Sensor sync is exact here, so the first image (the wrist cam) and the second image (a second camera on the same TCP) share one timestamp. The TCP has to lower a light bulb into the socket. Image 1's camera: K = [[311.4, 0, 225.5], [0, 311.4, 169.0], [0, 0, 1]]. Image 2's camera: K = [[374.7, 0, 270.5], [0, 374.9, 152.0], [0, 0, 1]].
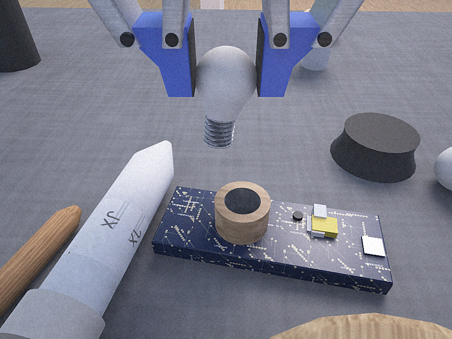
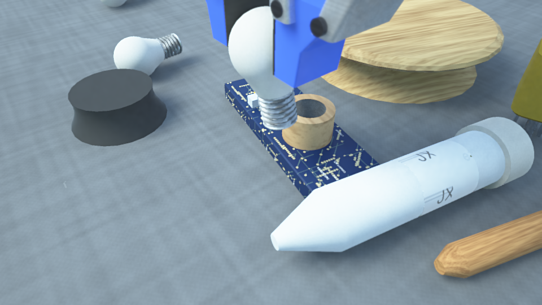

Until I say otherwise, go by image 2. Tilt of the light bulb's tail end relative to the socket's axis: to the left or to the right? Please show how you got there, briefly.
Lower end at (280, 120)
30 mm back along its center line: (266, 47)
If it were straight, that would be at (281, 47)
The difference has a component of 15.4 px to the left
At about 2.98 px/mm, that's 15.4 / 2.98 = 5.2 mm
Its tail end leans asin(5.2 / 30) = 10° that way, so its lower end points to the right
Answer: Left

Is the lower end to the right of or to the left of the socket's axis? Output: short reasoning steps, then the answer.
Lower end at (280, 120), socket at (309, 108)
Gap along the axis ≈ 11.6 mm
Pushed straight in, it lands at (280, 143)
Its miss has a component of 27.1 px to the left
Scale that way ≈ 2.32 px/mm
Offset = 27.1 / 2.32 = 11.7 mm
Answer: Left

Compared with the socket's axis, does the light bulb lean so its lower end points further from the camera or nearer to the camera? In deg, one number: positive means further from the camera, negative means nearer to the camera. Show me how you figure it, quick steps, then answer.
If it were straight, the light bulb would be seen about 54° from end-on
It's seen about 56° from end-on
Its tail end leans 56 - 54 = 2° further from the camera, so its lower end points nearer to the camera
Answer: -2

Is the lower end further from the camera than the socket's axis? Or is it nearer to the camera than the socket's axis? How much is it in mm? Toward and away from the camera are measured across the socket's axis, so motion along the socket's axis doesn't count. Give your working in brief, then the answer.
Image 2: lower end at (280, 120), socket at (309, 108)
Image 1: lower end at (217, 141), socket at (242, 200)
Let g be the gap along the axis, d the offset away from image 2's camera, and s the offset to the right in image 2
s ≈ -11.7 mm
In image 2 it looks -5.4 mm out along the axis: 0.83 g + 0.56 d + 0.02 s = -5.4
In image 1 it looks 26.5 mm out along the axis: 0.69 g - 0.46 d - 0.57 s = 26.5
Solving: g = 11.4 mm, d = -26.1 mm
Answer: 26.1 mm nearer
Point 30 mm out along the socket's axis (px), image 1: (245, 143)
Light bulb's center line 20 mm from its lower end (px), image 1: (222, 101)
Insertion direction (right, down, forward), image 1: [0.00, 0.75, 0.66]
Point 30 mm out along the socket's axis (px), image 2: (314, 46)
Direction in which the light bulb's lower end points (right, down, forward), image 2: [0.17, 0.77, 0.62]
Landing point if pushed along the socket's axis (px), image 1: (217, 160)

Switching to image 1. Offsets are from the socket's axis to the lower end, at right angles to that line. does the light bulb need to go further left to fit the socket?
no

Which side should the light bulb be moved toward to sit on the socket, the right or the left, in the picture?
right
